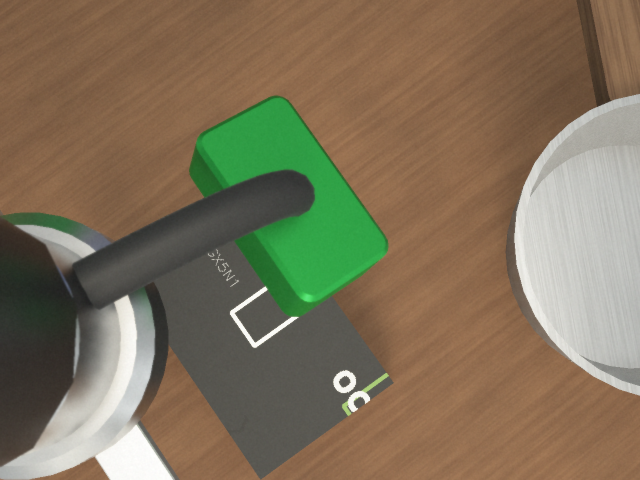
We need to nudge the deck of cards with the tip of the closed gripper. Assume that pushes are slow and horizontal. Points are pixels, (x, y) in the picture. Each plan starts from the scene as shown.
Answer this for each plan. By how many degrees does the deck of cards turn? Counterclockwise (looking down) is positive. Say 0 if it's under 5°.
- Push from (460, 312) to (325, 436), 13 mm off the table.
-29
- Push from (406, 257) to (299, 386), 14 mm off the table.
-29
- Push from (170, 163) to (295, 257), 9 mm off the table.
-23
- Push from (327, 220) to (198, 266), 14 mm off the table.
36
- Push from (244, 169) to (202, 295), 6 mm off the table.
17
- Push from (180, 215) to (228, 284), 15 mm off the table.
0
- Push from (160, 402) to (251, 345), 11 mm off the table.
0
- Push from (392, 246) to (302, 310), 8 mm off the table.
0
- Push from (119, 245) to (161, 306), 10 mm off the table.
8
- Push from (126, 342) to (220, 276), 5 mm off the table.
-27
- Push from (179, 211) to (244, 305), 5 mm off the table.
0
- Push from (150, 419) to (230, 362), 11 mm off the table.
0
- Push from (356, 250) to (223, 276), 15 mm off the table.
33
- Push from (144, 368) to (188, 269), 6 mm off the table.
-25
